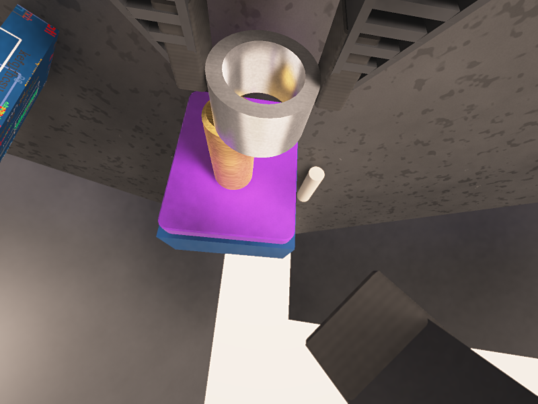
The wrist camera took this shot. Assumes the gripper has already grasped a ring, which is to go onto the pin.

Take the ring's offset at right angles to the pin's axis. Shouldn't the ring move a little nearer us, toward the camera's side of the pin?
No
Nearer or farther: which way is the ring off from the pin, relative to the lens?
Nearer
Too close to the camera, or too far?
Too close.
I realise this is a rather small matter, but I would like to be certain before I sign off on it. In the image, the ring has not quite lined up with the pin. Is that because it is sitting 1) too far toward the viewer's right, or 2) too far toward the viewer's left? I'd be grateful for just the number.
1
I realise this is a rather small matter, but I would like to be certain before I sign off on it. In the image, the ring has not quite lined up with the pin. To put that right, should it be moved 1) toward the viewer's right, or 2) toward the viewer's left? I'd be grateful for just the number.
2
